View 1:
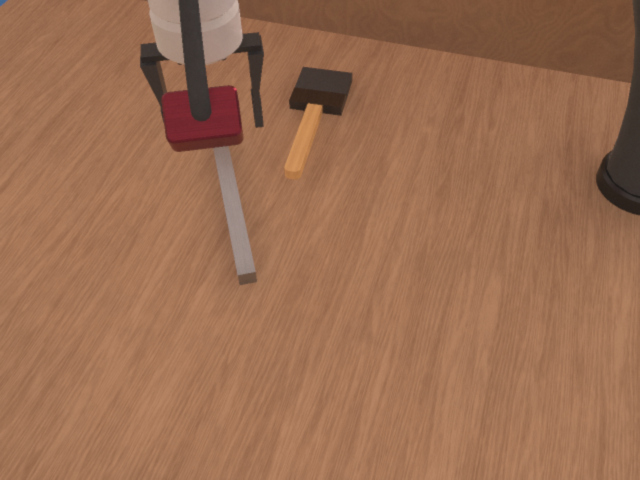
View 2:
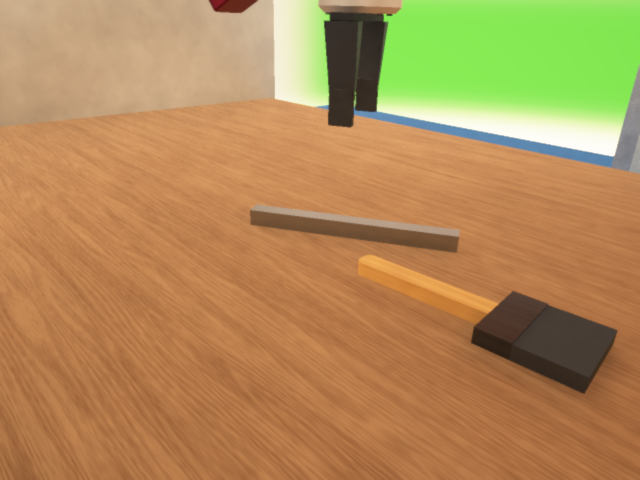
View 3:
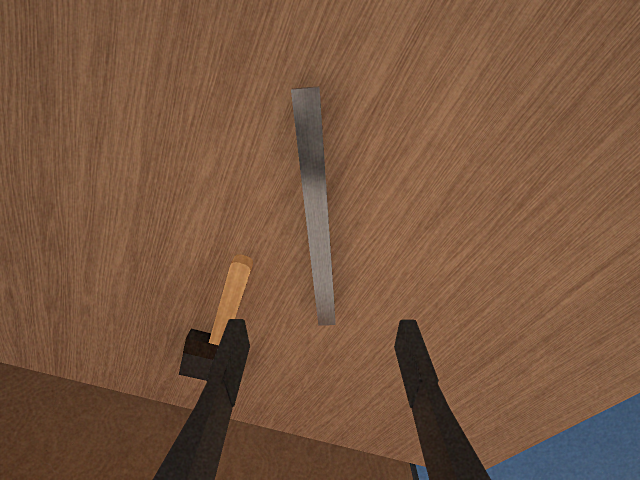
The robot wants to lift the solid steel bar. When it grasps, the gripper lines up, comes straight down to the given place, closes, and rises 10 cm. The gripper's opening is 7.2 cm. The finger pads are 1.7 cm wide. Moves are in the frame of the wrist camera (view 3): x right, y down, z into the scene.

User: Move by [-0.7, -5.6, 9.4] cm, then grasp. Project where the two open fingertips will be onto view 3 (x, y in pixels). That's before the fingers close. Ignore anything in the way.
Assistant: [269, 227] and [356, 227]

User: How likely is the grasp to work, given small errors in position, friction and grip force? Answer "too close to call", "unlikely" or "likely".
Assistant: likely

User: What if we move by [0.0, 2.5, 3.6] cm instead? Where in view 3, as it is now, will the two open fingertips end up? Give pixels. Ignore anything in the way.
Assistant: [263, 352] and [379, 353]

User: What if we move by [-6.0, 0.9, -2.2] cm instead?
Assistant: [86, 373] and [263, 374]
